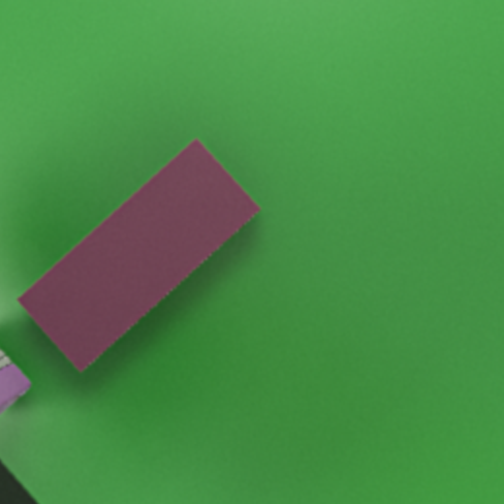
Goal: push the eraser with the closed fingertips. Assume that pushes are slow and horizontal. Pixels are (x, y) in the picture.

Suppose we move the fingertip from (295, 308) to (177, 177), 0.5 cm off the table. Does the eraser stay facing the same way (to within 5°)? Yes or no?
No
